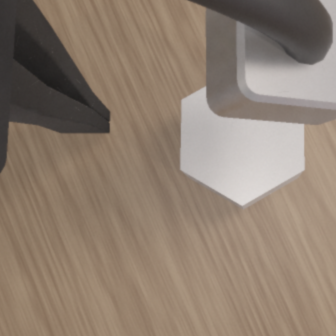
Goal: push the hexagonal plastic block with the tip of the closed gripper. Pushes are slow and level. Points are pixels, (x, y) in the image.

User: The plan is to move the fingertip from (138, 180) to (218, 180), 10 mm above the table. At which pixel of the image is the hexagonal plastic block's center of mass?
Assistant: (243, 141)

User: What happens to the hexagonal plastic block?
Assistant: It slides, and turns counterclockwise by about 25° (seen from above).
